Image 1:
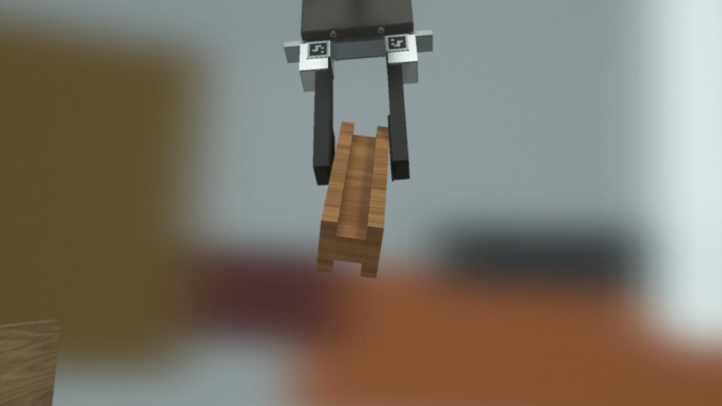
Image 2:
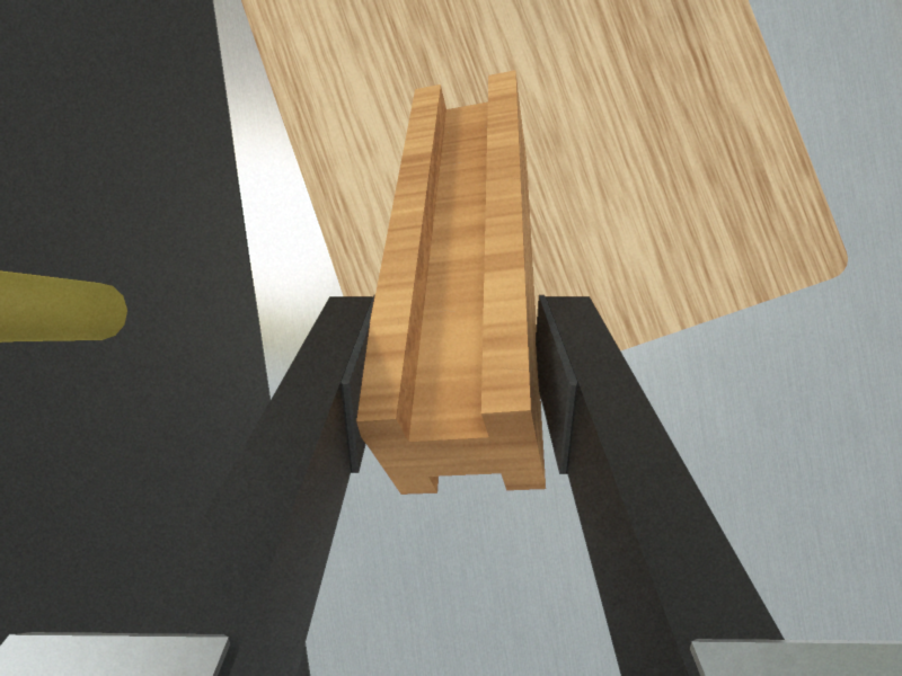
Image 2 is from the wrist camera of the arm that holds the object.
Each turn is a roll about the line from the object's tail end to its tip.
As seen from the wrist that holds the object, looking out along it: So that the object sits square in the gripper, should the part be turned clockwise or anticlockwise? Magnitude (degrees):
clockwise, 12°

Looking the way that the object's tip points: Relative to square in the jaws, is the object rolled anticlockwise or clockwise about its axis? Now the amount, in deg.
anticlockwise, 12°
